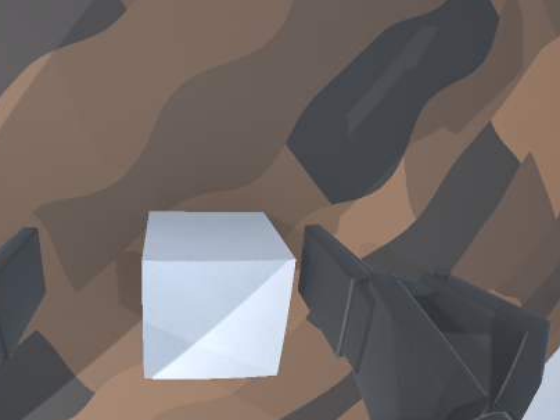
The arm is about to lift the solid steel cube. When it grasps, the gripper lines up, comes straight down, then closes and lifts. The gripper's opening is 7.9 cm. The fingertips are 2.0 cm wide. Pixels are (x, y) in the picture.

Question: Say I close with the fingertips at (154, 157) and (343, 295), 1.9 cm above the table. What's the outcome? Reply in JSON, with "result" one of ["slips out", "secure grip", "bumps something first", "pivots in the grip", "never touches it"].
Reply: {"result": "slips out"}
